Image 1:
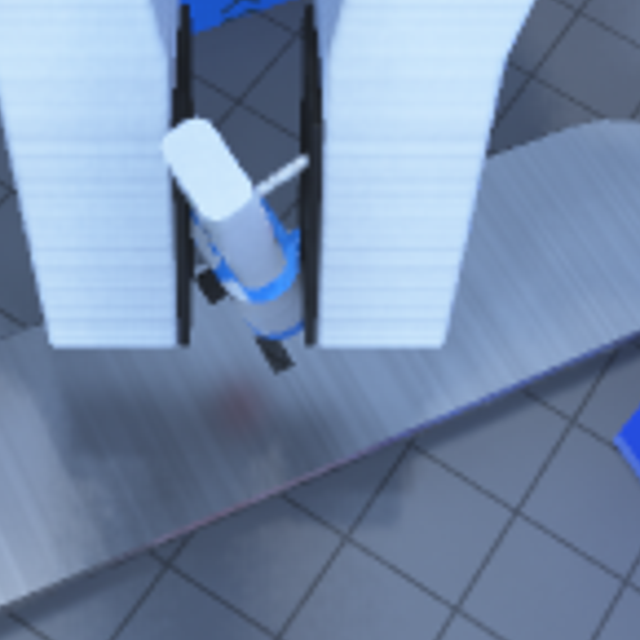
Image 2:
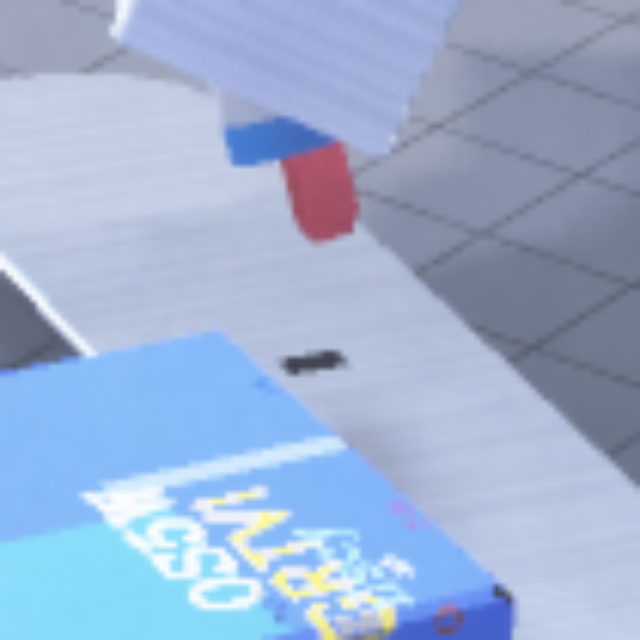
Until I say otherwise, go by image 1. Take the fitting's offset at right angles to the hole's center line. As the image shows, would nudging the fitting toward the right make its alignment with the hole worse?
No
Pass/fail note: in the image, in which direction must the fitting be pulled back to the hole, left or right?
Right
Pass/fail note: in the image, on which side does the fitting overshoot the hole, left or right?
Left
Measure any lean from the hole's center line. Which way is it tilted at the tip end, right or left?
right
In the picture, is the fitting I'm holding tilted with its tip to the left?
No
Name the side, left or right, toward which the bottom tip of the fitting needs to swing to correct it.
left
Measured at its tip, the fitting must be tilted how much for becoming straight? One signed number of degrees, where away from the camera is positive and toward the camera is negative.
-20°
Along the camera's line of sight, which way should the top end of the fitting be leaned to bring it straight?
Away from the camera
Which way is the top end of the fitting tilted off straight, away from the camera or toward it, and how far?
Toward the camera, 20 degrees
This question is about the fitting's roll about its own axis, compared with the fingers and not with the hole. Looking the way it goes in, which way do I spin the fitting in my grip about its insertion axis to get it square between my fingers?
Clockwise
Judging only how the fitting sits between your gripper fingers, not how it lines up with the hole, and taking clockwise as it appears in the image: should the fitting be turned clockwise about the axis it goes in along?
Yes
